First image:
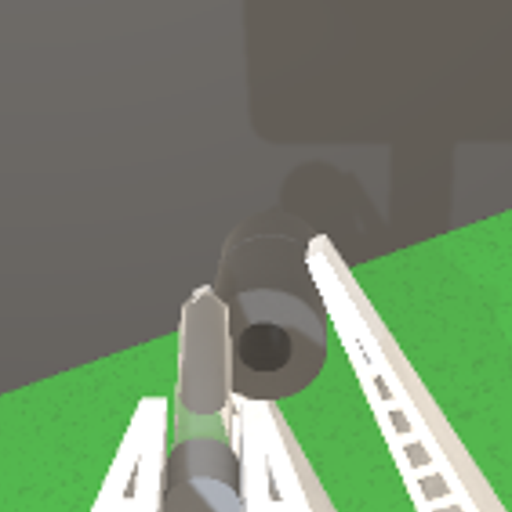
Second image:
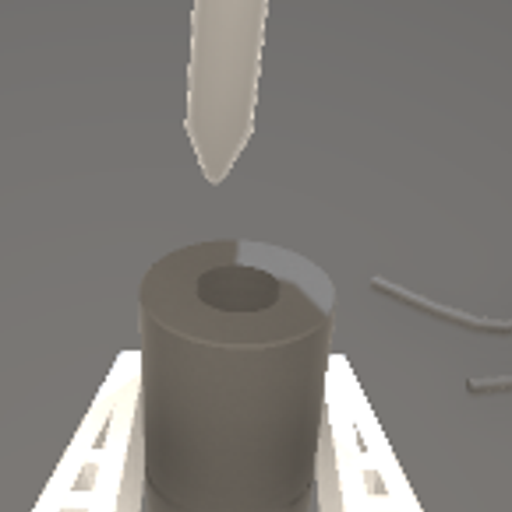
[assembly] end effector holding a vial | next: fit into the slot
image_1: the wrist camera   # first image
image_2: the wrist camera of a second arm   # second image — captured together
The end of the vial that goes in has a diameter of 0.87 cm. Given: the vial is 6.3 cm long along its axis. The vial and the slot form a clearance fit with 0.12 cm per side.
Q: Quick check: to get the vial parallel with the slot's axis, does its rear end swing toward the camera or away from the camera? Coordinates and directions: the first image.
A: toward

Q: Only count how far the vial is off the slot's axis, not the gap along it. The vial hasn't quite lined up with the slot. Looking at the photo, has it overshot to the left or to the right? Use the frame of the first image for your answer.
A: It has overshot to the left.

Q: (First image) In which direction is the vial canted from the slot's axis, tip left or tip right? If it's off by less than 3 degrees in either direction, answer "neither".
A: left

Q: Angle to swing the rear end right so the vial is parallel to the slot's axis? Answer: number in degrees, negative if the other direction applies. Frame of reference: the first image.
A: -5

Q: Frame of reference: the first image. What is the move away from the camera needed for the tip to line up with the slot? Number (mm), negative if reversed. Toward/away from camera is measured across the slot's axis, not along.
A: +11.8
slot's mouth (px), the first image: (264, 347)
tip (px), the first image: (205, 296)
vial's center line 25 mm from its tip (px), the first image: (204, 363)
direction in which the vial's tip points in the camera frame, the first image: [-0.02, -0.59, 0.81]
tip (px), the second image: (214, 179)
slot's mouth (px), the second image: (238, 288)
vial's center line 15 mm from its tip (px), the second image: (223, 74)
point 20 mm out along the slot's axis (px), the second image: (245, 139)
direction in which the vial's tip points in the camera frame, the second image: [-0.11, 0.71, 0.70]
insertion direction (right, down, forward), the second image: [-0.05, 0.77, 0.64]
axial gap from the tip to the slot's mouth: 6.4 mm
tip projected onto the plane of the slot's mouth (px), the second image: (213, 221)
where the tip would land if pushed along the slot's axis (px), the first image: (208, 282)

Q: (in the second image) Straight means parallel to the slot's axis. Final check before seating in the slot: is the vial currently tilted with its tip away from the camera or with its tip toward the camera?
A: It is tilted with its tip 5° away from the camera.

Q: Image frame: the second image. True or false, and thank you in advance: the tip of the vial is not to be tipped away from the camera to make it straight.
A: True
